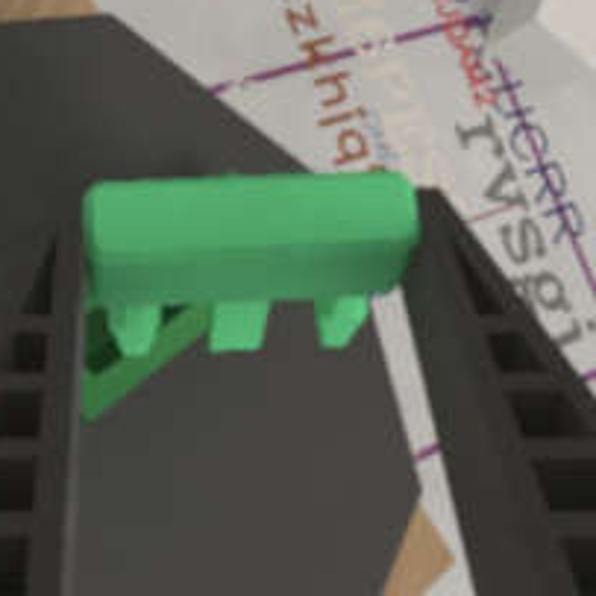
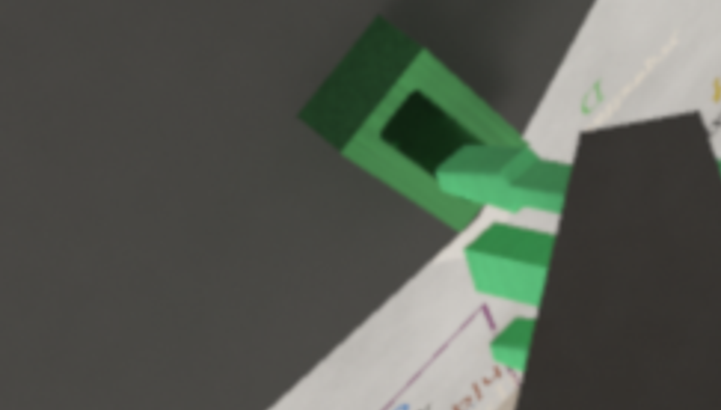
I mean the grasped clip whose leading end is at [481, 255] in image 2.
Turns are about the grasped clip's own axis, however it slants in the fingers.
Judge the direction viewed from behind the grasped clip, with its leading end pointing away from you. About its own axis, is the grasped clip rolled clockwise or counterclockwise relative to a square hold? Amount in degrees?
Counterclockwise, 2.7°
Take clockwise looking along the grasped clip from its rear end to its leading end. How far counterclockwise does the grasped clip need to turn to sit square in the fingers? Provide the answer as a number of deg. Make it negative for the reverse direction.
-2.7
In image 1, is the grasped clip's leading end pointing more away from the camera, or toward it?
Away
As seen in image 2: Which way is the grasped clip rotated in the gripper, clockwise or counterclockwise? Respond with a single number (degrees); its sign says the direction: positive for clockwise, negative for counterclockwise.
-2.7
